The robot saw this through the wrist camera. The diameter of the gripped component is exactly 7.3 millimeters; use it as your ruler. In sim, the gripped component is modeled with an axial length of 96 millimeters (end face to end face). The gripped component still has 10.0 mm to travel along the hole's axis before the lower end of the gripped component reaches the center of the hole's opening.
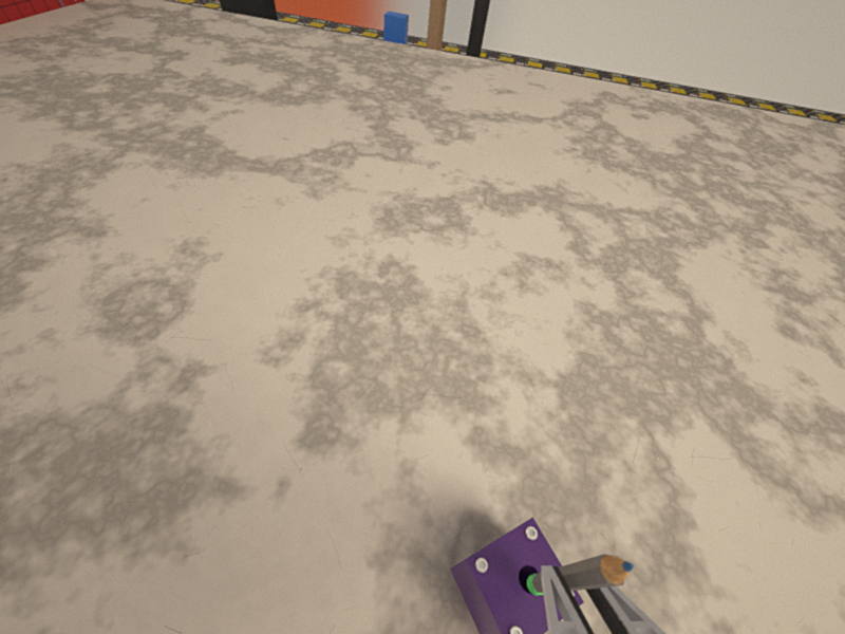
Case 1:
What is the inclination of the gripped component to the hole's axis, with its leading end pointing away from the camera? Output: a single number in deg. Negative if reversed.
6
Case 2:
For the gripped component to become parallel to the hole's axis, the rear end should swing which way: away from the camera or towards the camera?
away
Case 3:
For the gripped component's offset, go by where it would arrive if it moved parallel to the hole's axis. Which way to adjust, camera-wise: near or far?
Far.
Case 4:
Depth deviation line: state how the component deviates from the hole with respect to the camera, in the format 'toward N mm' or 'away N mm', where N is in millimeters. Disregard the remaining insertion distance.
toward 2.1 mm
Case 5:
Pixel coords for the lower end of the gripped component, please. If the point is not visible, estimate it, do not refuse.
(535, 584)
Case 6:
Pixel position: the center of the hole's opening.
(530, 579)
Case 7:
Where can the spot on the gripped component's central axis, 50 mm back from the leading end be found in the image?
(570, 577)
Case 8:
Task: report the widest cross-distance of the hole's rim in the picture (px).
29 px
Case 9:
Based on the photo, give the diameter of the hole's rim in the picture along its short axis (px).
21 px
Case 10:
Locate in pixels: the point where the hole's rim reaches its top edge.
(526, 565)
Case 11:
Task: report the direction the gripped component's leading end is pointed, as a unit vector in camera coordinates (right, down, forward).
[0.00, 0.62, 0.79]
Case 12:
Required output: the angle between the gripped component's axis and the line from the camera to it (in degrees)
14°
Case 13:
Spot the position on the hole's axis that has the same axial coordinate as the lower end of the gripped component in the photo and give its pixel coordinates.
(537, 577)
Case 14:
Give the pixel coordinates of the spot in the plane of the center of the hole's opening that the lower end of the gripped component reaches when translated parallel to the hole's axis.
(527, 586)
